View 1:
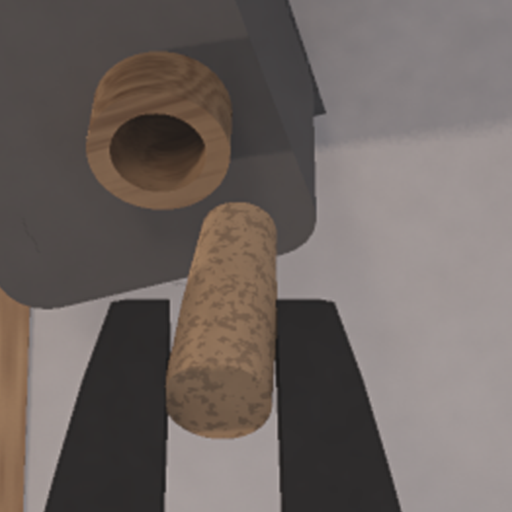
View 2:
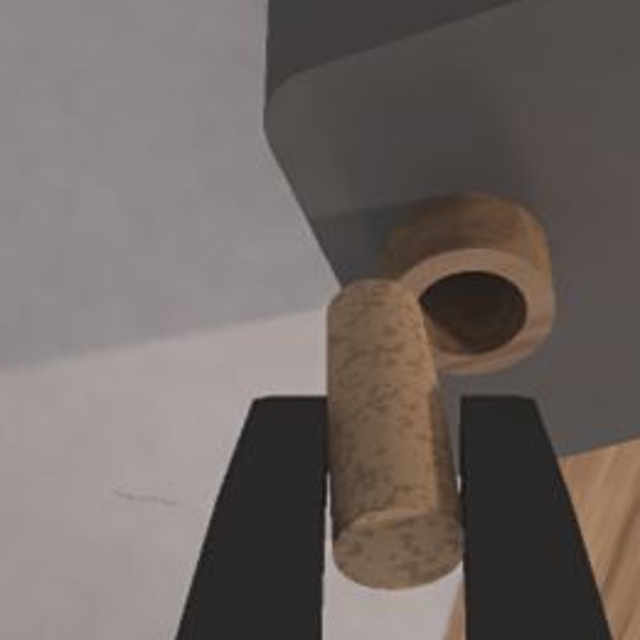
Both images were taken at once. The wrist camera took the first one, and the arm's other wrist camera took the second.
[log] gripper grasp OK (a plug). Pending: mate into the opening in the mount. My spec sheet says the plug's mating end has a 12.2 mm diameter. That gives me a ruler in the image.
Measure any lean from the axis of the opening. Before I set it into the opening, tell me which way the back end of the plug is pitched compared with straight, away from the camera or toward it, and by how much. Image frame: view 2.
Away from the camera by 1.9°
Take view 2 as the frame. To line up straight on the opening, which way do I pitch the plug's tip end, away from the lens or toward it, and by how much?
Away from the lens, 1.9°
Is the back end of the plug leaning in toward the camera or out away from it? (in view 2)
away
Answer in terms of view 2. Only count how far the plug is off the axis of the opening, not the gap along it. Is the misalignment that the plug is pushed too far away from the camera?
No
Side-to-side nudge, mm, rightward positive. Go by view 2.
10.7 mm
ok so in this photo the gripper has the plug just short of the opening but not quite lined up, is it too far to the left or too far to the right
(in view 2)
too far to the left
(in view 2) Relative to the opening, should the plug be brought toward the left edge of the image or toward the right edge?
It should be brought toward the right edge.
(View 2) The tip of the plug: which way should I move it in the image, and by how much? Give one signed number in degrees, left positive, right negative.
-3.2°
